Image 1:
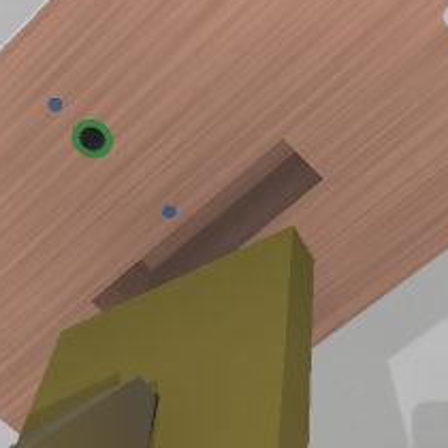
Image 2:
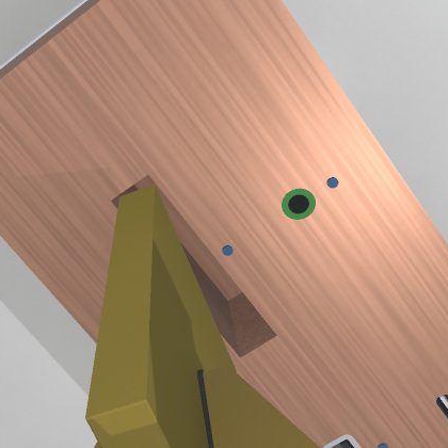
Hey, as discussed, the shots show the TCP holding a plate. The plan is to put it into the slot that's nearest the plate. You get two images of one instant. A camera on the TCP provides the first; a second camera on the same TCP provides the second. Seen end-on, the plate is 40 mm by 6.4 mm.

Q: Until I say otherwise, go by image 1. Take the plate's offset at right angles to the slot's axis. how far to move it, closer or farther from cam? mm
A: closer, 4.0 mm

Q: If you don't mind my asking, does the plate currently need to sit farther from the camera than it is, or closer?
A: closer

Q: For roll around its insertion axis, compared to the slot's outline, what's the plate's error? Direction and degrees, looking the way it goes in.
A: Clockwise 14°

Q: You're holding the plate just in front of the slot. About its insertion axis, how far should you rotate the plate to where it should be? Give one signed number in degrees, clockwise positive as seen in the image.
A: -14°
